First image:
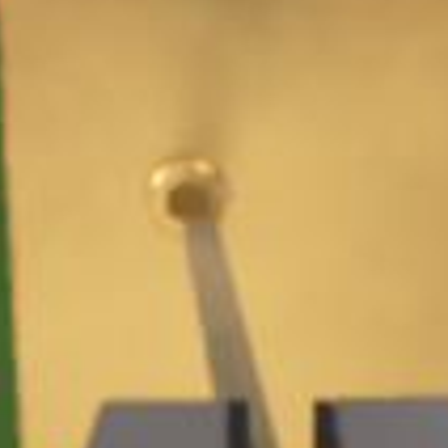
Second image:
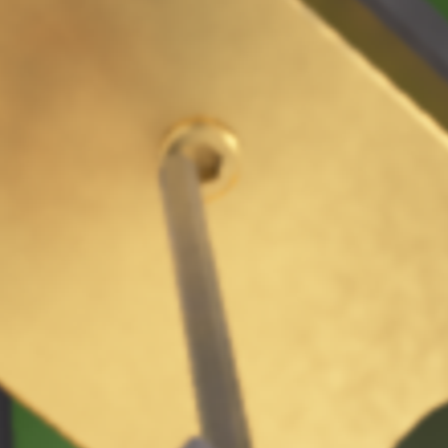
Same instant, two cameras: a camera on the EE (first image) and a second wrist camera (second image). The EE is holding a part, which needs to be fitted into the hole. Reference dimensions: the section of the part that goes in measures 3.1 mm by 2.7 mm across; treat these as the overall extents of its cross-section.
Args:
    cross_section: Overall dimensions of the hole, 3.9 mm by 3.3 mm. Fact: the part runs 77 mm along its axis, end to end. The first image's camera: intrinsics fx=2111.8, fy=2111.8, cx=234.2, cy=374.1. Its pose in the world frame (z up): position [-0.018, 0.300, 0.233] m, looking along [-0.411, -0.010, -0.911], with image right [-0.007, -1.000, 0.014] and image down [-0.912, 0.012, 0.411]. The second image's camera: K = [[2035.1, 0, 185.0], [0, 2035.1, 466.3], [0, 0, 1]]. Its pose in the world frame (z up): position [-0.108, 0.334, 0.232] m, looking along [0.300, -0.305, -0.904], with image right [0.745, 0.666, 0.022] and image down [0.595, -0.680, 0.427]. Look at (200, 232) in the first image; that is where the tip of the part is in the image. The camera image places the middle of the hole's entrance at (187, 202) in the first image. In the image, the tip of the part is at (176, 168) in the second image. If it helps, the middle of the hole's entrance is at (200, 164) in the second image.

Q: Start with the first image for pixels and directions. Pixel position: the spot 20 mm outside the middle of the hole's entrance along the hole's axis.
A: (185, 298)
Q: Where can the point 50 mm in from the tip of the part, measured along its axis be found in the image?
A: (248, 438)
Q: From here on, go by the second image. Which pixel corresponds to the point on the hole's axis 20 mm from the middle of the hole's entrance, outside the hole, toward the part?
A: (208, 247)
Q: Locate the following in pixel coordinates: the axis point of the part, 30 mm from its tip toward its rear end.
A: (211, 357)
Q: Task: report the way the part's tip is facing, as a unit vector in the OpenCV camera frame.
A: [-0.08, -0.54, 0.84]
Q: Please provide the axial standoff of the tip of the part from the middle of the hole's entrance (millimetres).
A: 2.3 mm
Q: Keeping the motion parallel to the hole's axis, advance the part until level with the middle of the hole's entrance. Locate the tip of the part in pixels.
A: (175, 159)
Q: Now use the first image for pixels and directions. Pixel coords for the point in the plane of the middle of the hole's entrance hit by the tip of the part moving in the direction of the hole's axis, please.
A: (200, 222)
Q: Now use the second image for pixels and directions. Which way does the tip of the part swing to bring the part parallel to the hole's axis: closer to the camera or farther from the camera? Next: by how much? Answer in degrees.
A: Farther, 7°
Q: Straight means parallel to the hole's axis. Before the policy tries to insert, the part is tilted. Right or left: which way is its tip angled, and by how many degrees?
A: Left, 3 degrees
